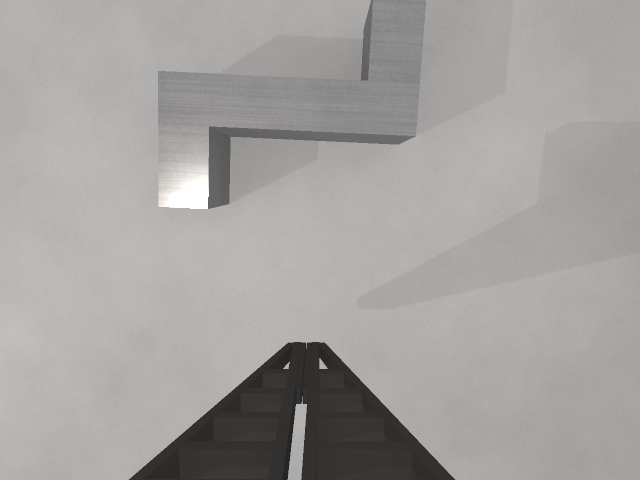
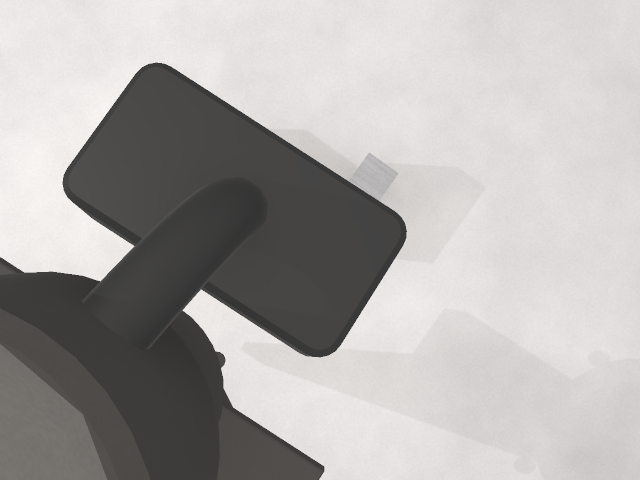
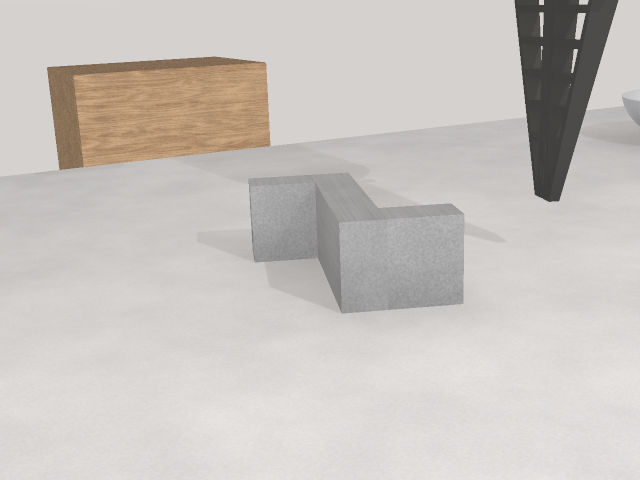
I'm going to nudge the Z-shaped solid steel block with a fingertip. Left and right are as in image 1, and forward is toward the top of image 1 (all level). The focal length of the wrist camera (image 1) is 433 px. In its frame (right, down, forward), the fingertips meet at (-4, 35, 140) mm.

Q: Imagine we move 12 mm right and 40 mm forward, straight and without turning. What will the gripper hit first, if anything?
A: Nothing
